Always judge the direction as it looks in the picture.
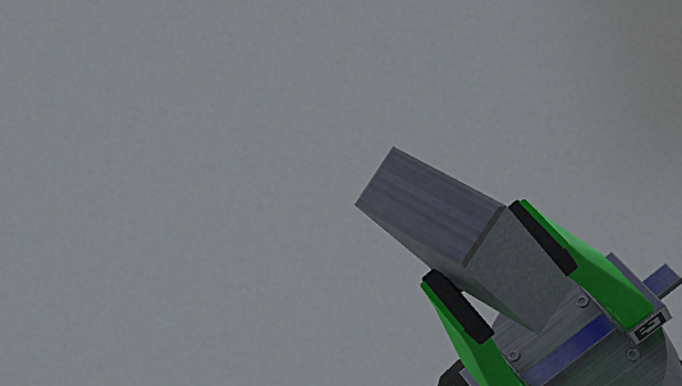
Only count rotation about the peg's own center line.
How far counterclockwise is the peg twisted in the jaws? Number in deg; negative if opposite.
17
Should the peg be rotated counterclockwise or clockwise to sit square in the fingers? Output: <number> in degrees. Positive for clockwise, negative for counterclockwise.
17
